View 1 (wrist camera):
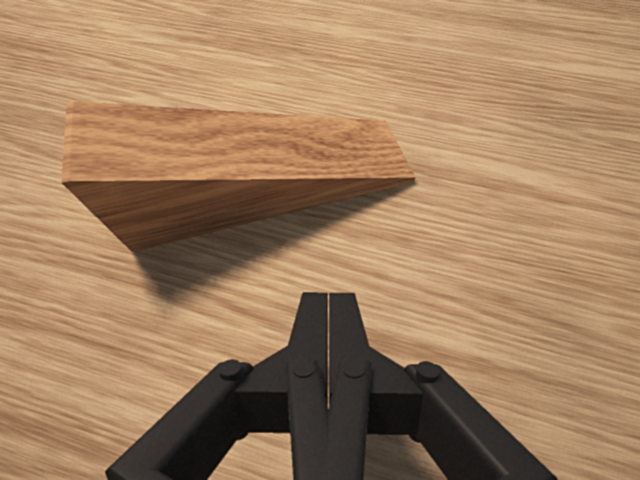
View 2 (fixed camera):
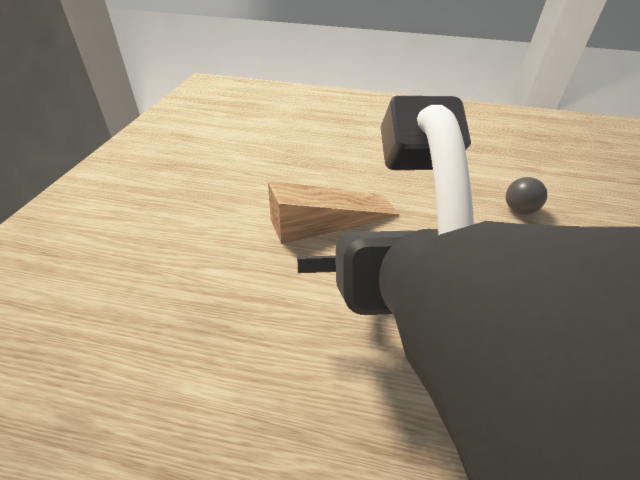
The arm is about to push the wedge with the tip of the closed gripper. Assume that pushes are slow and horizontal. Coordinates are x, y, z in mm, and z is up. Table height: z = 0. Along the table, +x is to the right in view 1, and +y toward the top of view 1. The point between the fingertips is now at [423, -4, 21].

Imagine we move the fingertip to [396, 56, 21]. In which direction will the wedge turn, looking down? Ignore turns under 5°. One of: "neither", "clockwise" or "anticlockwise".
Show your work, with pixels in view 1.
The push goes from [328, 309] to [254, 155].
In view 1, it goes mostly up.
The center of mass is at [222, 169]. Projected to the push's height, it's at [218, 158].
The push's line passes right of the center of mass.
Pushing up, right of the center of mass, turns it counterclockwise.
Answer: anticlockwise
